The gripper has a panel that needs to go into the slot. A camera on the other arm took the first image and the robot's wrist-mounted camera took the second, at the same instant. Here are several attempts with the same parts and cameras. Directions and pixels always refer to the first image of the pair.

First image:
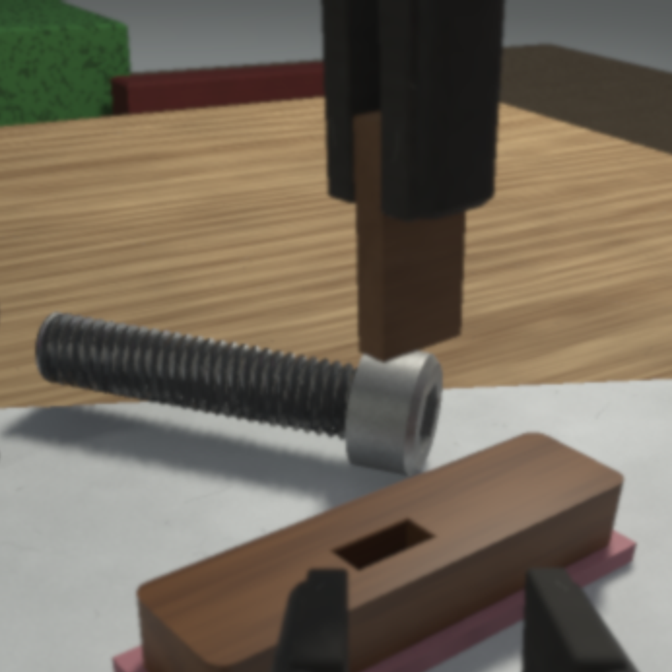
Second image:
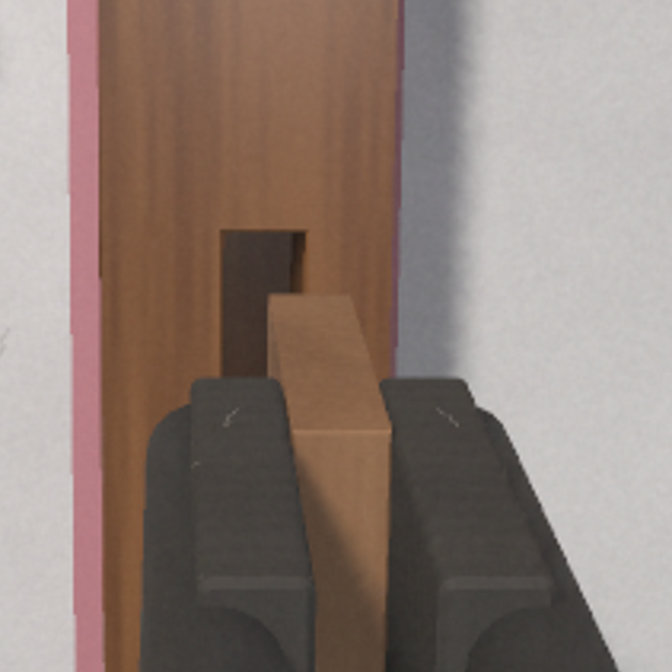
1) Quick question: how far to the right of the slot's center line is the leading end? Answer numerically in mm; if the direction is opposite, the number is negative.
2.1

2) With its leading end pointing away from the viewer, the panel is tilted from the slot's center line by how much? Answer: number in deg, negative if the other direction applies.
0.0

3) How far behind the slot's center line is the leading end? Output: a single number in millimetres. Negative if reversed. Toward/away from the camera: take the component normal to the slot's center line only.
1.7
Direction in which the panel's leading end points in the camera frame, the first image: [0.01, 0.82, 0.58]

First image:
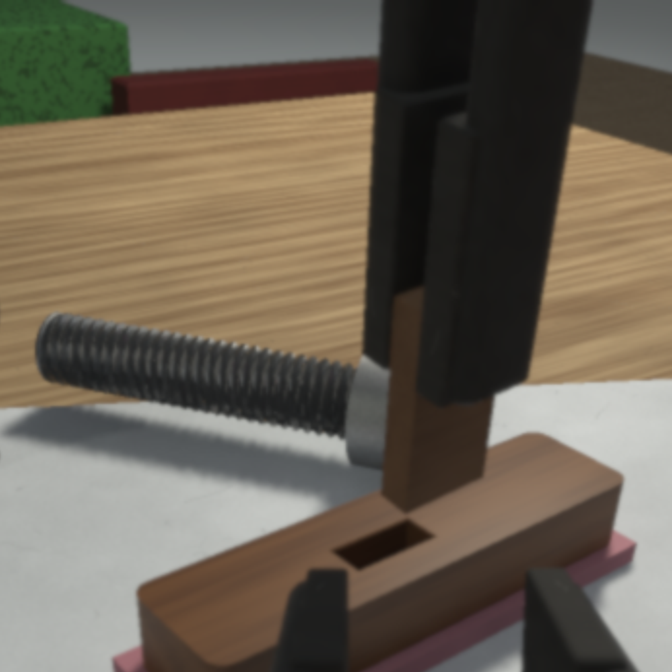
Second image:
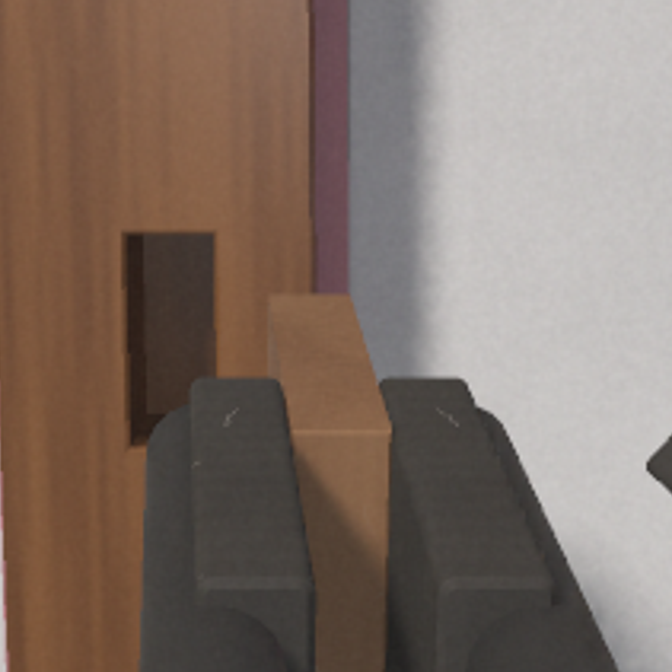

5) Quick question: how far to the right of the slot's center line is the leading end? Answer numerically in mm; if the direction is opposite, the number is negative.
8.1

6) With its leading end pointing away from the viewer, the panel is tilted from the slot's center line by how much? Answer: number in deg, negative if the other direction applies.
7.1

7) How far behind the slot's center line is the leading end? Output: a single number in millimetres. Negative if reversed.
-10.3
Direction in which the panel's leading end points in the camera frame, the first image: [-0.04, 0.74, 0.68]
